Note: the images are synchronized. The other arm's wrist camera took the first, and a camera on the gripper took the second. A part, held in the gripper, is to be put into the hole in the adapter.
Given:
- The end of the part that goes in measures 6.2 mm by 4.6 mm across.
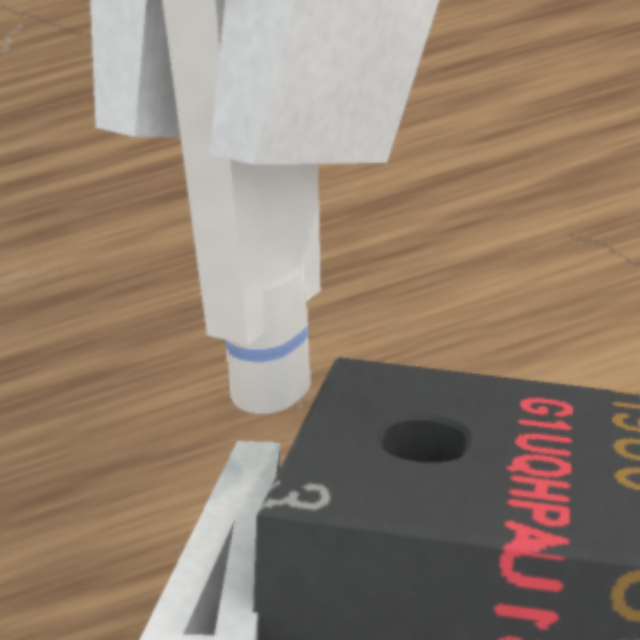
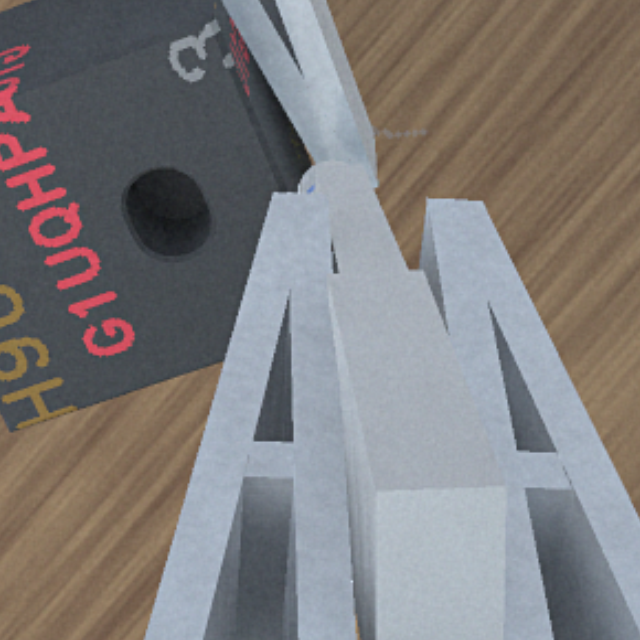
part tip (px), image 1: (271, 392)
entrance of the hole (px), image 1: (424, 437)
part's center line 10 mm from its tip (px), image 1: (261, 260)
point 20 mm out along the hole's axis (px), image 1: (452, 138)
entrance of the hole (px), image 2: (168, 215)
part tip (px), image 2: (331, 201)
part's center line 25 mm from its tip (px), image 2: (368, 342)
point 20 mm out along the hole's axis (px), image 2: (156, 365)
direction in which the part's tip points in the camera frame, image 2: [-0.02, -0.27, 0.96]
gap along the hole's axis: 1 mm
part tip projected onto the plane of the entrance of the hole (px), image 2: (330, 197)
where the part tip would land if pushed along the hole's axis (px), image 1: (271, 400)
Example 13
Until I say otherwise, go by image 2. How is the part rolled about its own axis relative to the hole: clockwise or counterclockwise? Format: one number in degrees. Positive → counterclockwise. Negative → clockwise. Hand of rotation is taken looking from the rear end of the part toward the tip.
-20
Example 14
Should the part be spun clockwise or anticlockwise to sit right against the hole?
anticlockwise
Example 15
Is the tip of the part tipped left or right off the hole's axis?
left
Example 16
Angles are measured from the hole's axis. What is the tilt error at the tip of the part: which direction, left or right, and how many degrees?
Left, 2°
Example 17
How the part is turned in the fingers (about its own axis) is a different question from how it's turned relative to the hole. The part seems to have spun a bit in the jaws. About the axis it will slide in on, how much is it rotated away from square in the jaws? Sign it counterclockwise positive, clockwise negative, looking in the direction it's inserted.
4°
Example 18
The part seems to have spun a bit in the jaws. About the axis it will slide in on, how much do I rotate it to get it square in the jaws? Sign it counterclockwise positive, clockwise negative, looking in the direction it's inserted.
-4°
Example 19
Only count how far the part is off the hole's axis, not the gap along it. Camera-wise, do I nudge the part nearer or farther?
farther
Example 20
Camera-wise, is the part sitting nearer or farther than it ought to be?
nearer
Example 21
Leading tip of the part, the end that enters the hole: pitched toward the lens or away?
Away
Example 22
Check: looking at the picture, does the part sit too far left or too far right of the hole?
Too far right
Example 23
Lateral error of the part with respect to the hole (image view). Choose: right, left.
Right
